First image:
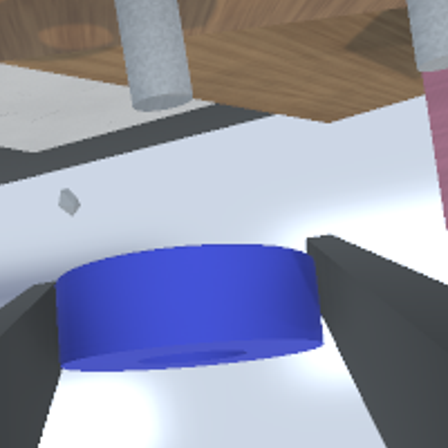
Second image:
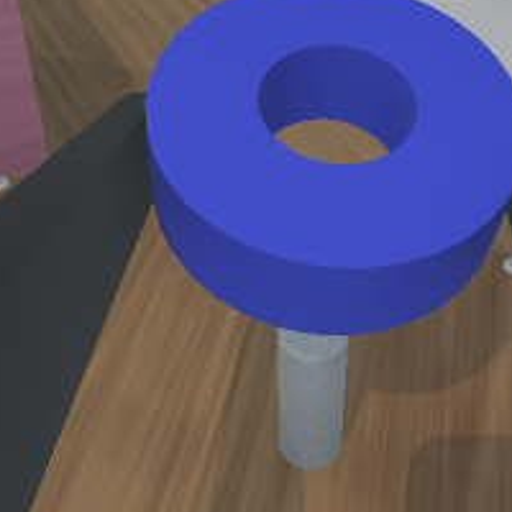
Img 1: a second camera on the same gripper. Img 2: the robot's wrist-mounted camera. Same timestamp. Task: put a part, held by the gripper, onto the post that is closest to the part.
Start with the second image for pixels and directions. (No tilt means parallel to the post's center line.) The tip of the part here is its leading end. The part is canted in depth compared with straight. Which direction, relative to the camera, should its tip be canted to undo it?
Toward the camera
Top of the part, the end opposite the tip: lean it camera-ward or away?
Away
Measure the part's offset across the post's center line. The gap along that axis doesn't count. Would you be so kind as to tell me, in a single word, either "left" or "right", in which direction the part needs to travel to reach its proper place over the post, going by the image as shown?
left
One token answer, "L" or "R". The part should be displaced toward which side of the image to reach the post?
L
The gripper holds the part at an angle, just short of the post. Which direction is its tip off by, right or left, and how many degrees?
Left, 3.8 degrees
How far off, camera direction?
1.3 mm too far from the camera.
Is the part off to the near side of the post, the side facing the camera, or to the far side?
far
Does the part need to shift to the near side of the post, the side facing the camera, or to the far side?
near
